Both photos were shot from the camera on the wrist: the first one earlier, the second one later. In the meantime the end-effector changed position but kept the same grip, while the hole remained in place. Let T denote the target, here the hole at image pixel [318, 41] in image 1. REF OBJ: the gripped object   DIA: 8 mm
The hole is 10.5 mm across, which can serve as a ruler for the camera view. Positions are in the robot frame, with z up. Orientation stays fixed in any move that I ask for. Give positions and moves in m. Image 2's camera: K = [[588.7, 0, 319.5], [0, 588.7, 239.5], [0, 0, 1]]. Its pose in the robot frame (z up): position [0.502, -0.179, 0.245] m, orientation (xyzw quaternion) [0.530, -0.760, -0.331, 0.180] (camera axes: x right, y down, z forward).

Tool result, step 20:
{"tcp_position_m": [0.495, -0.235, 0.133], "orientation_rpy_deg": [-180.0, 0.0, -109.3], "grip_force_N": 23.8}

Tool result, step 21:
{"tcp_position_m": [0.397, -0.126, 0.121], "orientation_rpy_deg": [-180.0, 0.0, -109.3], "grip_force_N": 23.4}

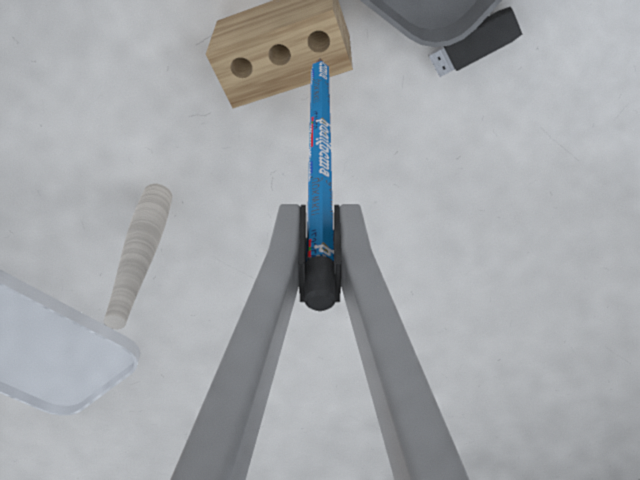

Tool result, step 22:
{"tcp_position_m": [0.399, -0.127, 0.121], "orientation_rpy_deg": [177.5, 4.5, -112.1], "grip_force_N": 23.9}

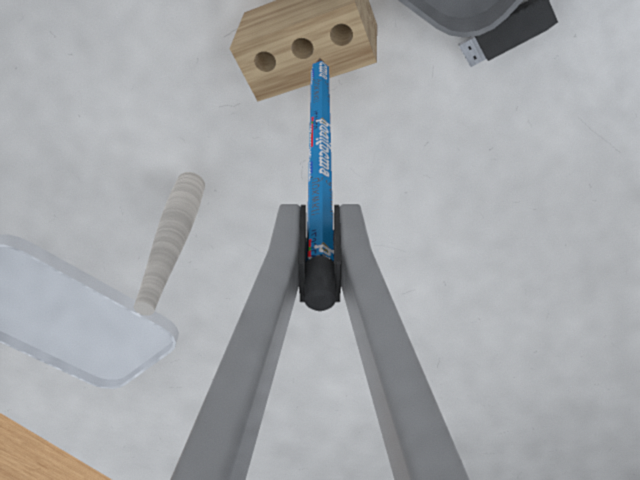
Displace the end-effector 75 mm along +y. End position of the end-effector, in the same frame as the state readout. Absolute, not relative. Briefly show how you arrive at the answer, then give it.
Now at [0.399, -0.127, 0.121]
Move by [0.000, 0.075, 0.000]
x: 0.399 + 0.000 = 0.399
y: -0.127 + 0.075 = -0.052
z: 0.121 + 0.000 = 0.121
=> [0.399, -0.052, 0.121]
